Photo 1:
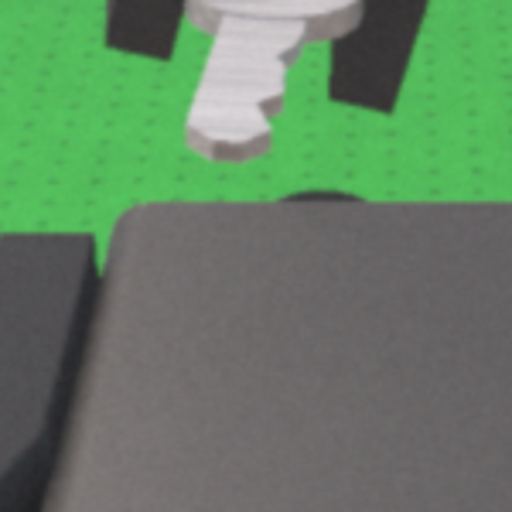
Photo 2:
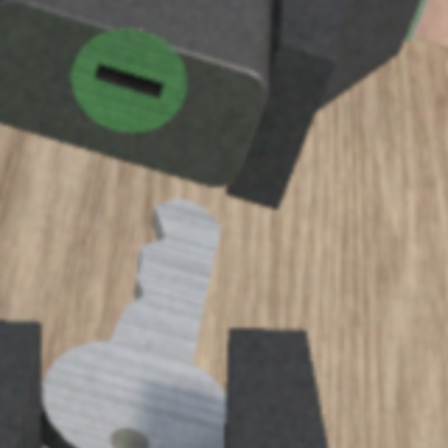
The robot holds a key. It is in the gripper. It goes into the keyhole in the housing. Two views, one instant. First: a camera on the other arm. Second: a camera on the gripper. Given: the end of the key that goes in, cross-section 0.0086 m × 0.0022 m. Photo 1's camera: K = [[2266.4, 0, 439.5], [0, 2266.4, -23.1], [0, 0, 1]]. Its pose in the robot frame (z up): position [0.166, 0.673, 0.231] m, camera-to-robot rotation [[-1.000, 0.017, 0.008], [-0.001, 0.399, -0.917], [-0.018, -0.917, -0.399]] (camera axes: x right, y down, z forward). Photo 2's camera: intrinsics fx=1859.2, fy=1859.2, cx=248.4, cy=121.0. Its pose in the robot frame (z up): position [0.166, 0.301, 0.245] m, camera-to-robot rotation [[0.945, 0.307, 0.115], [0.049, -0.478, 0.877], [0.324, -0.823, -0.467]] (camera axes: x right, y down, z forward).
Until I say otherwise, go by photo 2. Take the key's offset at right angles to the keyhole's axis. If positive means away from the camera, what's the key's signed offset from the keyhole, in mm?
+3.7 mm
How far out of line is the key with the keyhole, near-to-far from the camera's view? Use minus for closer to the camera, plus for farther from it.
+3.7 mm
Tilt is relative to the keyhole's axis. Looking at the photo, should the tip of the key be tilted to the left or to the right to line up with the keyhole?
To the left.
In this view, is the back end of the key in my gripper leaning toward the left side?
Yes
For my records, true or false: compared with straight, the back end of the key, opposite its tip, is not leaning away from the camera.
False
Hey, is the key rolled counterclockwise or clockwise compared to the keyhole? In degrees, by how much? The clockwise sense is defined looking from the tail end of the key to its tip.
counterclockwise, 3°
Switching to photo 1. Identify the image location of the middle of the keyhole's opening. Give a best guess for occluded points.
x=323, y=265
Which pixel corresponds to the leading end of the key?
x=227, y=151
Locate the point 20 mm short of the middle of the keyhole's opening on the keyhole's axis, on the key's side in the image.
x=333, y=145
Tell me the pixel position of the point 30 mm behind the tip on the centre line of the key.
x=265, y=26
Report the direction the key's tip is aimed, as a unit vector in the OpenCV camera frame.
[-0.04, 0.36, -0.93]
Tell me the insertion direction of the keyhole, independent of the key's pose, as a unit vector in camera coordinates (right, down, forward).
[0.00, 0.43, -0.90]
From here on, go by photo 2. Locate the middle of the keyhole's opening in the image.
x=129, y=80
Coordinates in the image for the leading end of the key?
x=186, y=208
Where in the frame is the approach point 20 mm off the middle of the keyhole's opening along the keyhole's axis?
x=112, y=154
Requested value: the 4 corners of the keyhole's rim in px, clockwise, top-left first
x=98, y=62, x=165, y=82, x=159, y=99, x=93, y=78
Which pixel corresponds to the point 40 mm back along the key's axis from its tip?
x=133, y=426
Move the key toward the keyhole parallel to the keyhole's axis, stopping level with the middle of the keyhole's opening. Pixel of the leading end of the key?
x=198, y=119
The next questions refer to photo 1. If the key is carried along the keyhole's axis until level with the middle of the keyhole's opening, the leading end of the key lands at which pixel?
x=204, y=289
